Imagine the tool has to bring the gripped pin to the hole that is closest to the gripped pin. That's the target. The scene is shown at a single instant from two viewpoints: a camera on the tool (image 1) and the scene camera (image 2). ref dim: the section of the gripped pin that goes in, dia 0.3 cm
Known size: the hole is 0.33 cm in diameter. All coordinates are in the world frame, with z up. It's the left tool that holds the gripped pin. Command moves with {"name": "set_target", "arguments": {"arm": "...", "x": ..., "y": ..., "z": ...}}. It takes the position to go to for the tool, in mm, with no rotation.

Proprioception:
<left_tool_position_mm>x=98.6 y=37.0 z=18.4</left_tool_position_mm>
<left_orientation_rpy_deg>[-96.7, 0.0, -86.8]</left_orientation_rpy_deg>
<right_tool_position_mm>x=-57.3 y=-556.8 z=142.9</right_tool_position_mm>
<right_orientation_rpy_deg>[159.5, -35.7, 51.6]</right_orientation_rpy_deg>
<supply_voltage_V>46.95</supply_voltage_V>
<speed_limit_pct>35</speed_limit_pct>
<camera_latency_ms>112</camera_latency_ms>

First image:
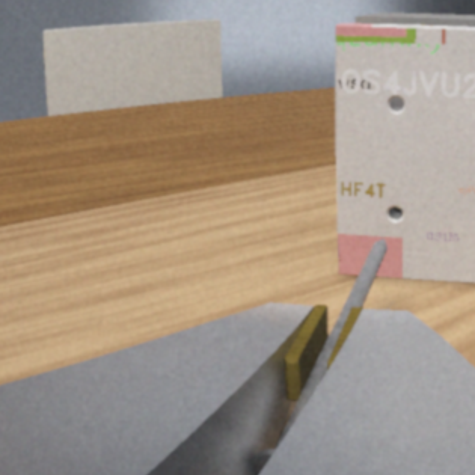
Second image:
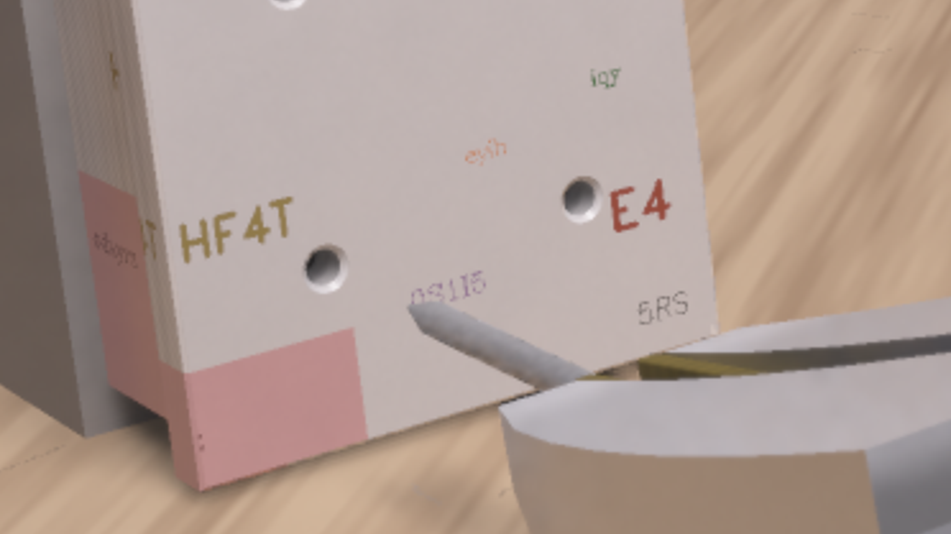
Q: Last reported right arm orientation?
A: [159.5, -35.7, 51.6]
